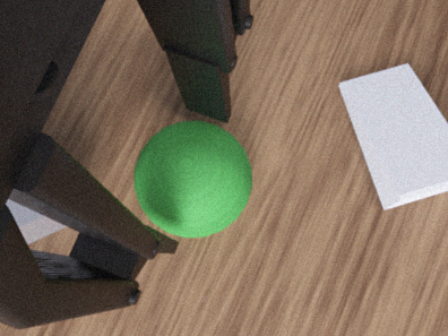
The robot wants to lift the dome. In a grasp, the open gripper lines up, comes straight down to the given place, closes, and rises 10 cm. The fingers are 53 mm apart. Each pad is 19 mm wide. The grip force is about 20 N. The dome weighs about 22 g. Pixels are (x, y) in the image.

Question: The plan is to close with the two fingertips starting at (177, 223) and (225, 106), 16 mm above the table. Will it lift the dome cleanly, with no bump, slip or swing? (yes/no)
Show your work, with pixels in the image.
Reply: Way in: clear.
The fingers overlap it by 10 mm from their tips.
They meet a corner or a slope.
That's too steep for friction to hold.
Answer: no
